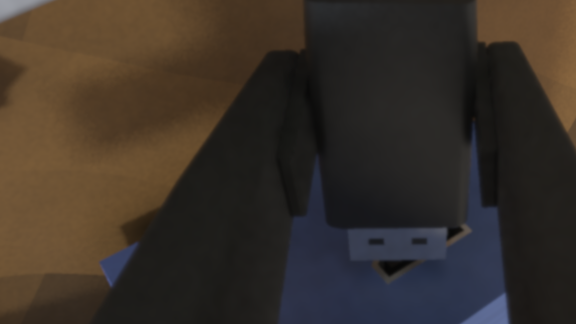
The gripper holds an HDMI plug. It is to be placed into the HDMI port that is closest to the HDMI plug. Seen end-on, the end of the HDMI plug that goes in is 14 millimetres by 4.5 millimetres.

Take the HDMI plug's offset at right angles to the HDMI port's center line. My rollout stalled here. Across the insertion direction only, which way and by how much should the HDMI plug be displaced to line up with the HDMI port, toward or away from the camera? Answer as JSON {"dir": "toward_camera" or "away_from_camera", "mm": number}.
{"dir": "away_from_camera", "mm": 2.9}
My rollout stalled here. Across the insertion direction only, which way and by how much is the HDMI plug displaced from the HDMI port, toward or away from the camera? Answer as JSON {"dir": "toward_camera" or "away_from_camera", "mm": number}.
{"dir": "toward_camera", "mm": 2.9}
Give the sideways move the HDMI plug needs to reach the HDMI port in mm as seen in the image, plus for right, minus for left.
+3.0 mm
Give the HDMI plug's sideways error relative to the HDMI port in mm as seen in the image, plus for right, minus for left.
-3.0 mm
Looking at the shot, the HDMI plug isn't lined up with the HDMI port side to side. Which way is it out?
Left
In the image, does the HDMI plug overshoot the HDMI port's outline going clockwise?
Yes.
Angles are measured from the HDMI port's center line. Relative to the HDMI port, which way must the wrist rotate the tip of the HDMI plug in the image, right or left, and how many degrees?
Right, 2 degrees
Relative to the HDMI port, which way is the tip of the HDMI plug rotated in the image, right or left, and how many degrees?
Left, 2 degrees
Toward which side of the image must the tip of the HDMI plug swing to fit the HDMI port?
Right
